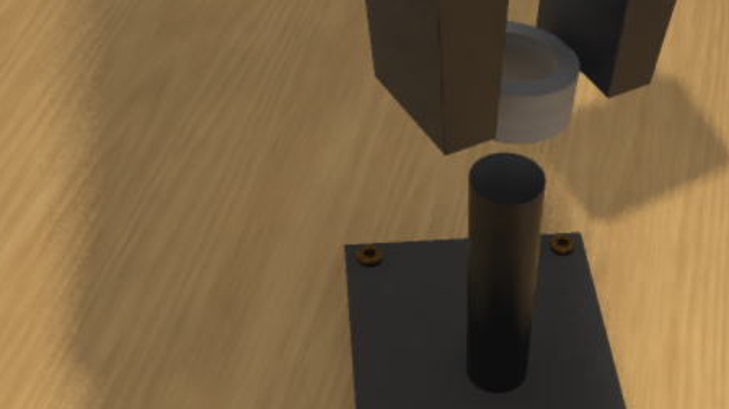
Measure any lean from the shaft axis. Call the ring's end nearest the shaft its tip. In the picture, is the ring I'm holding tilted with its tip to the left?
Yes
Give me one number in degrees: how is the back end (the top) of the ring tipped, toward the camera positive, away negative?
-5°
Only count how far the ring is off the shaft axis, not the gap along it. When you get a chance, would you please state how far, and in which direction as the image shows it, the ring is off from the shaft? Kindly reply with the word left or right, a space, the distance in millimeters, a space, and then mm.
left 1 mm
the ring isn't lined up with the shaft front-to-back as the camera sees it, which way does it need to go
forward, toward the camera
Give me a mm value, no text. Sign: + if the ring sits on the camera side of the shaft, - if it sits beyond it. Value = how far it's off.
-4
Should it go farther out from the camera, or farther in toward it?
Farther in toward the camera, 4 mm.
